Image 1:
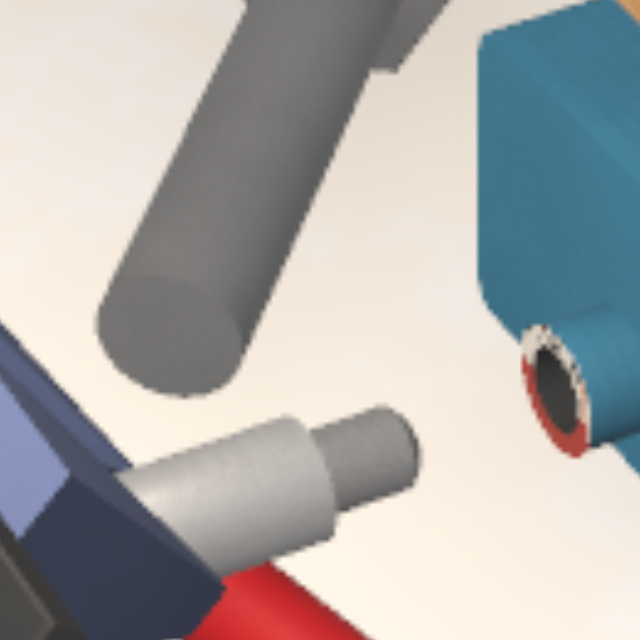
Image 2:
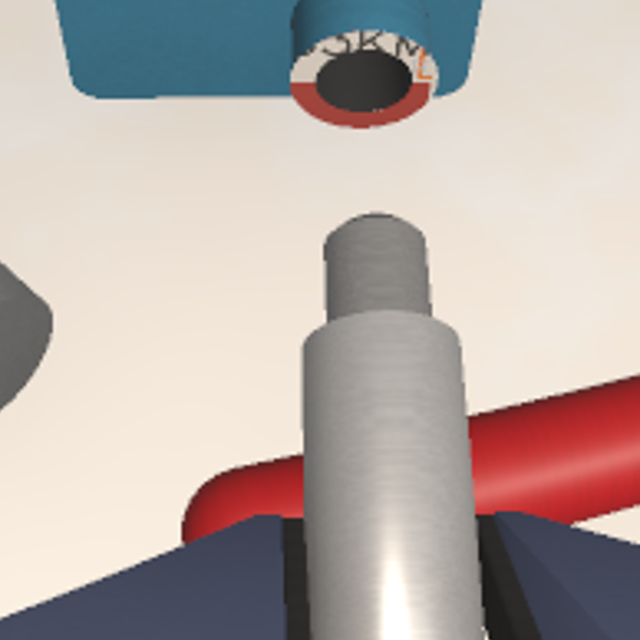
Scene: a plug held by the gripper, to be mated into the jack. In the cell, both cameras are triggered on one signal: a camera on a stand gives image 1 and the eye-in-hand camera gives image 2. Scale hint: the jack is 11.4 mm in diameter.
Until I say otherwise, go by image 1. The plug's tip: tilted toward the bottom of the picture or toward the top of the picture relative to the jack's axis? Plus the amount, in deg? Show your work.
Tip at [406, 443]
30 mm back along its center line: [188, 519]
If it were straight, that would be at [188, 519]
The difference has a component of 0.0 px toward the bottom of the picture
At about 8.35 px/mm, that's 0.0 / 8.35 = 0.0 mm
Its rear end leans asin(0.0 / 30) = 0° that way
Final answer: 0°
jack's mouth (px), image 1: [556, 390]
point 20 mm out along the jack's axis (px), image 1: [414, 439]
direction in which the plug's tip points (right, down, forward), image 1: [0.90, -0.27, 0.34]
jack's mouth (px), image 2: [364, 81]
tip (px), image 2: [374, 233]
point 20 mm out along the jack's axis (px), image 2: [373, 223]
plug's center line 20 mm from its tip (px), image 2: [384, 404]
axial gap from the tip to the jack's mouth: 21.1 mm
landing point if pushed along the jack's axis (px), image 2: [364, 82]
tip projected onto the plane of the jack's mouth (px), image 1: [556, 391]
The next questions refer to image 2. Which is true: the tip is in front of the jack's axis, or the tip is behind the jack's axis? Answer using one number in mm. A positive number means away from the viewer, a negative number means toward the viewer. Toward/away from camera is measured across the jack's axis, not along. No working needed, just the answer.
0.1
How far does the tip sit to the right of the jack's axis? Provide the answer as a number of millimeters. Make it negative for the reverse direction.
0.0
